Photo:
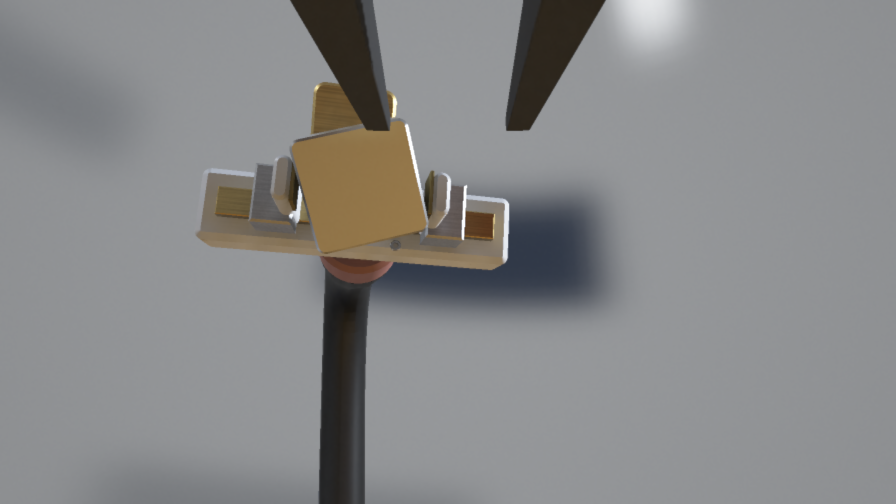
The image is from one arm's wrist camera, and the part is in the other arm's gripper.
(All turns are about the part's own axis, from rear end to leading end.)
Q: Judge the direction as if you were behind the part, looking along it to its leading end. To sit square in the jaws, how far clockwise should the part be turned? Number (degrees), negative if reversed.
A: -19
